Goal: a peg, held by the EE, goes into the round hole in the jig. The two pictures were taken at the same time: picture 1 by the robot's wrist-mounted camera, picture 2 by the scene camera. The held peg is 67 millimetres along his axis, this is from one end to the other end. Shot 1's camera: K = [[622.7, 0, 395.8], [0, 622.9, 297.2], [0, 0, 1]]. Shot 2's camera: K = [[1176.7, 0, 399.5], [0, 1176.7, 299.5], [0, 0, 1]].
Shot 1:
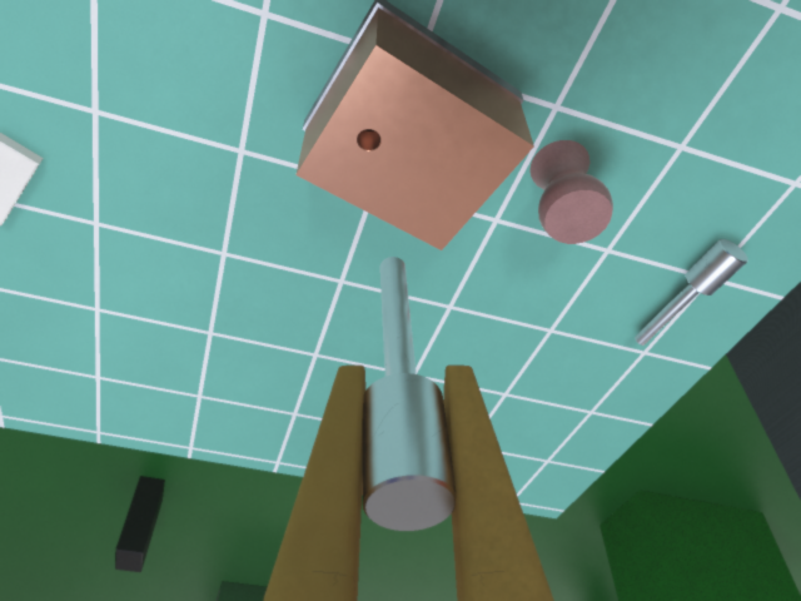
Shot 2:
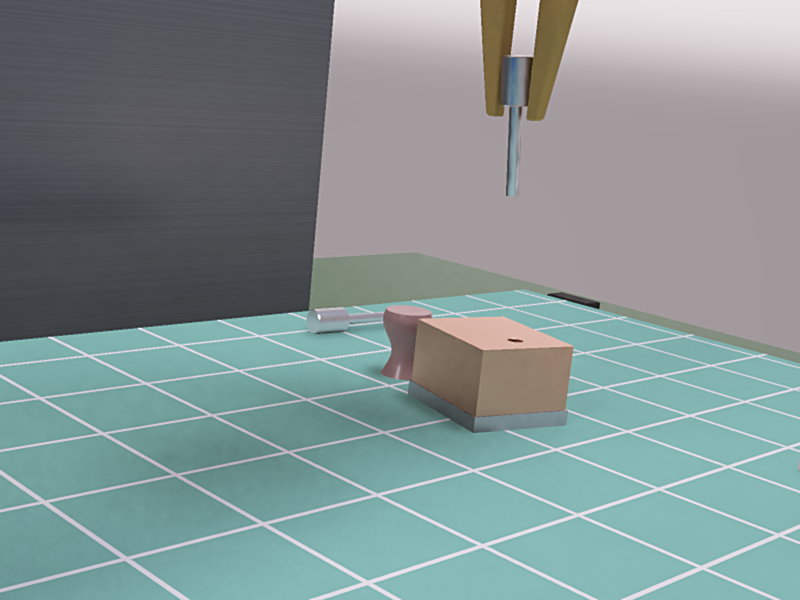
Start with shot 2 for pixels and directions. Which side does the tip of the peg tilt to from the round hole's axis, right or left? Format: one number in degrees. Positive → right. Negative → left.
4.3
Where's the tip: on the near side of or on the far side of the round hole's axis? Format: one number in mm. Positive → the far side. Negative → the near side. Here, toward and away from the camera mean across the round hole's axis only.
-1.9
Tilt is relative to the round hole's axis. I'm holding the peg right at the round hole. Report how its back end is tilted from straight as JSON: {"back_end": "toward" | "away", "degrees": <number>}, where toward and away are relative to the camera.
{"back_end": "toward", "degrees": 3.4}
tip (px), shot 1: [392, 267]
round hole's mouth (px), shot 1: [369, 140]
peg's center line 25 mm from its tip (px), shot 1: [397, 335]
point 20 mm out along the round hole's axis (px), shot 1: [366, 172]
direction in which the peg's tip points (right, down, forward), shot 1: [-0.05, -0.62, 0.78]
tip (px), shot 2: [512, 195]
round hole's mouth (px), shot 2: [515, 340]
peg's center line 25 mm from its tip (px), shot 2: [514, 144]
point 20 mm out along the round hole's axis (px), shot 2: [519, 301]
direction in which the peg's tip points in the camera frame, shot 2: [-0.02, 0.97, 0.25]
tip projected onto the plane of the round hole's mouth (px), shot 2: [495, 338]
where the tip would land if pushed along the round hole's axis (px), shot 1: [393, 125]
